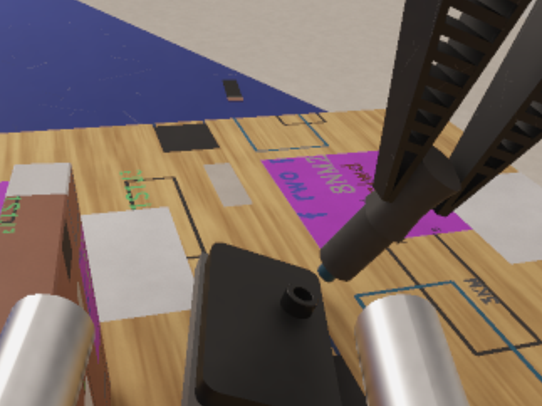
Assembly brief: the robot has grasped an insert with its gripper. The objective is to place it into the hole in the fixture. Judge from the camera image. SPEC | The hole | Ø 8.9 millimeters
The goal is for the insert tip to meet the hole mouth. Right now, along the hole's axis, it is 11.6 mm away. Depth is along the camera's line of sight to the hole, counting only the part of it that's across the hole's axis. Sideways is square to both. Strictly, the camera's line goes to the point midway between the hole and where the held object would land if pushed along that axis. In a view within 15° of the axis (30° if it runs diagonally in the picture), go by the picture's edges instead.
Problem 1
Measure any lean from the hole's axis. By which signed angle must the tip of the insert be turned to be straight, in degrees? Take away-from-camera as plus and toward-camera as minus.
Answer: -5°

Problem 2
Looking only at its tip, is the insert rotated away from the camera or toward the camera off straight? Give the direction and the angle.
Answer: Away from the camera, 5°

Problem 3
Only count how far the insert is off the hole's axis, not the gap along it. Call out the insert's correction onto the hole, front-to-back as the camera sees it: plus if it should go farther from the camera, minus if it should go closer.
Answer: -2.8 mm

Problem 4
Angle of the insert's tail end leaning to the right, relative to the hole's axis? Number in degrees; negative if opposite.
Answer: 15

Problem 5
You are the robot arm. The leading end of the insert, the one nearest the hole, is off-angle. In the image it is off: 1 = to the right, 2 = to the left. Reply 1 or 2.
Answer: 2

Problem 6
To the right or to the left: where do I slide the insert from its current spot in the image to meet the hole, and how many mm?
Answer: To the left, 4.2 mm

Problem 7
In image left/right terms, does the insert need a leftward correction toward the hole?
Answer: Yes

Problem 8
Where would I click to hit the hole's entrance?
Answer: (303, 293)

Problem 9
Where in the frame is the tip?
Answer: (325, 274)

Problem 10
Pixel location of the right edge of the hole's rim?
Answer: (312, 298)

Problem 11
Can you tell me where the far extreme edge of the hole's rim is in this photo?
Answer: (305, 289)

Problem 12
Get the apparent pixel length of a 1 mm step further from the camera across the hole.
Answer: 1.2

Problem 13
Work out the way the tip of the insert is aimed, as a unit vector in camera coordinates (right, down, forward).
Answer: [-0.53, 0.50, 0.68]

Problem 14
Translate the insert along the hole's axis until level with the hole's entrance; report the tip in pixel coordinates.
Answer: (313, 295)
